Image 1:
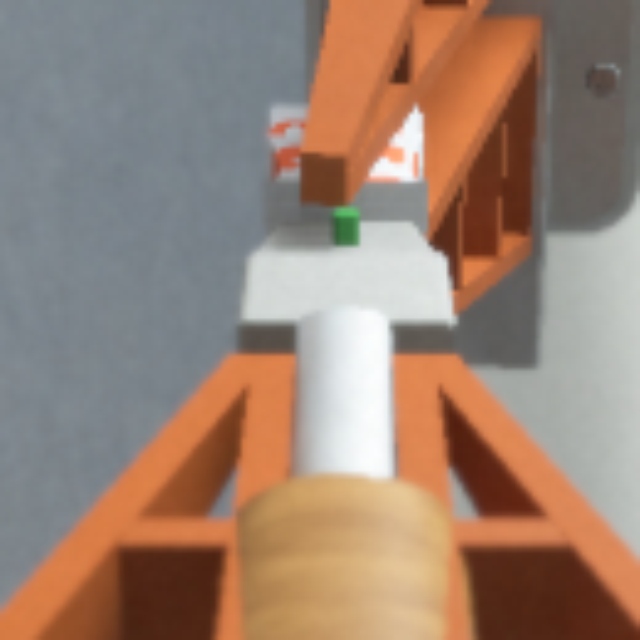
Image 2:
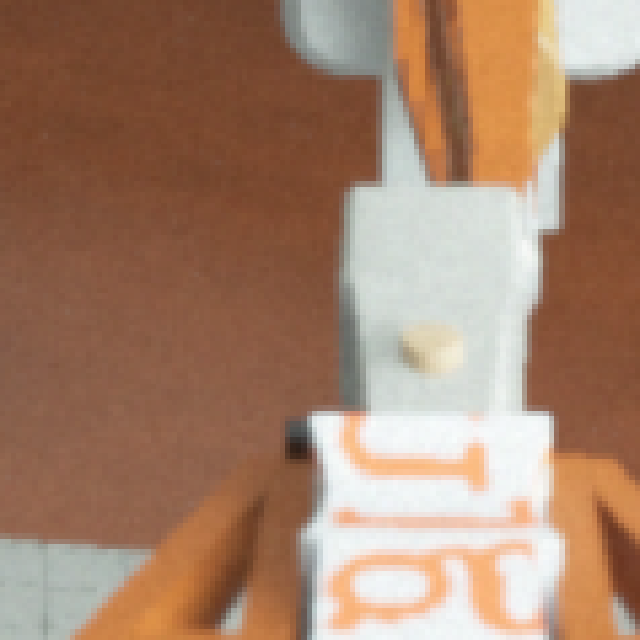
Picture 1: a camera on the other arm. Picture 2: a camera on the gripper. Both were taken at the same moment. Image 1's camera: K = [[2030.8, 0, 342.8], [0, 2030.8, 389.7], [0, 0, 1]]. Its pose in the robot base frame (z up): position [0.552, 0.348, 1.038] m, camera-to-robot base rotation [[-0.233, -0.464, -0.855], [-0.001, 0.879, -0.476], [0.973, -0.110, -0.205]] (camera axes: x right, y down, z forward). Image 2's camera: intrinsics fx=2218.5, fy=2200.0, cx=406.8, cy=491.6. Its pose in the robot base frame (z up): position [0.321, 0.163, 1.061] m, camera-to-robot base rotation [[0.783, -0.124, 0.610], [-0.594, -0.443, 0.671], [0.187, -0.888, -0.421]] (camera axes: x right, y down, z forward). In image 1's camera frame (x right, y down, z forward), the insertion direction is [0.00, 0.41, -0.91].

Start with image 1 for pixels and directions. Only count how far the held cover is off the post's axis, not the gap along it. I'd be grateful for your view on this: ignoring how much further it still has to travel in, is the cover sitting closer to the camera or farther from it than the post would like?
farther
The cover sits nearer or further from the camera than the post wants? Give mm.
Further, 6.4 mm.
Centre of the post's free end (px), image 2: (519, 285)
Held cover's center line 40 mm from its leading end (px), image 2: (429, 614)
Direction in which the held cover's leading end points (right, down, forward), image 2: [0.01, -0.55, 0.83]
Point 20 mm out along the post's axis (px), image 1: (343, 228)
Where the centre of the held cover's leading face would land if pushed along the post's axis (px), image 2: (431, 282)
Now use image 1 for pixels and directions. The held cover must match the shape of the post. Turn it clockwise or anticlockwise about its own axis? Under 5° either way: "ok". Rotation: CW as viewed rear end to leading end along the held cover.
ok
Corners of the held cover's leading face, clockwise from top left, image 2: (345, 185), (519, 186), (513, 382), (349, 381)
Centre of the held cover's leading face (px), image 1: (346, 397)
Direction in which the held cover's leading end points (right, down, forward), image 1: [0.00, 0.41, -0.91]
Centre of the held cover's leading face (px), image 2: (431, 286)
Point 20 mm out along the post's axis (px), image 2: (528, 429)
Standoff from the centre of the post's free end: 0.7 mm
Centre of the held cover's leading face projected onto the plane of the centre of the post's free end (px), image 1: (346, 401)
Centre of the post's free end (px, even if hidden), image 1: (343, 321)
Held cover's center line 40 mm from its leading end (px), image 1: (345, 217)
